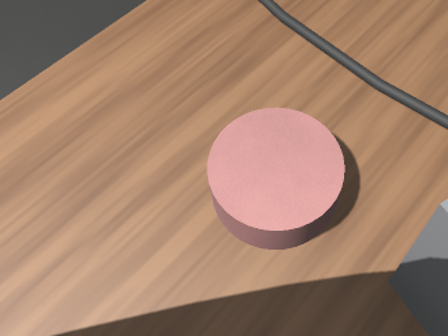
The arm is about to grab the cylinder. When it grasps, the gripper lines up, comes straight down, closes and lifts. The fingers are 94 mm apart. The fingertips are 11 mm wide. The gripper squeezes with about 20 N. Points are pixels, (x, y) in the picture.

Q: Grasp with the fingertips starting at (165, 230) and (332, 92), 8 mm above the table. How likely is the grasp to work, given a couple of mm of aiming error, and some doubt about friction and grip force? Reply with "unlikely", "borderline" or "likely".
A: borderline
